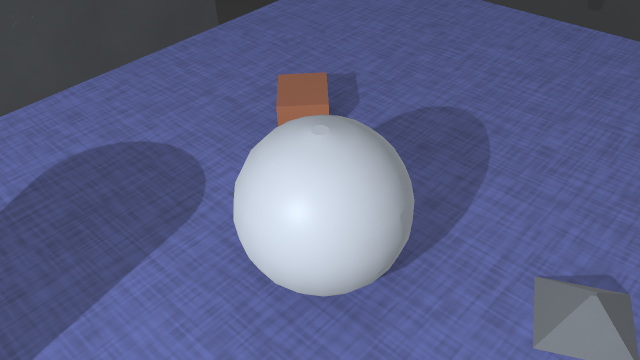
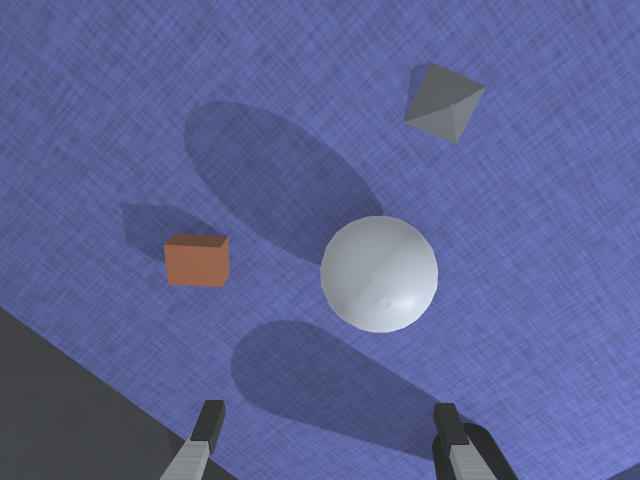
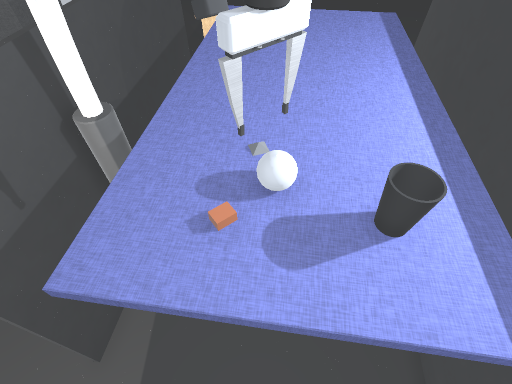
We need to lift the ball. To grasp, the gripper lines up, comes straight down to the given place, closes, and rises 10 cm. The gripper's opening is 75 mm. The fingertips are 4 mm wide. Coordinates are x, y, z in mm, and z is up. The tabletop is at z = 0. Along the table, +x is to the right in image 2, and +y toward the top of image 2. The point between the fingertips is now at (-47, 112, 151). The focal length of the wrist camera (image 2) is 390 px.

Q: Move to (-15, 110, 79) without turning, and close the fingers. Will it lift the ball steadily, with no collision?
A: No.
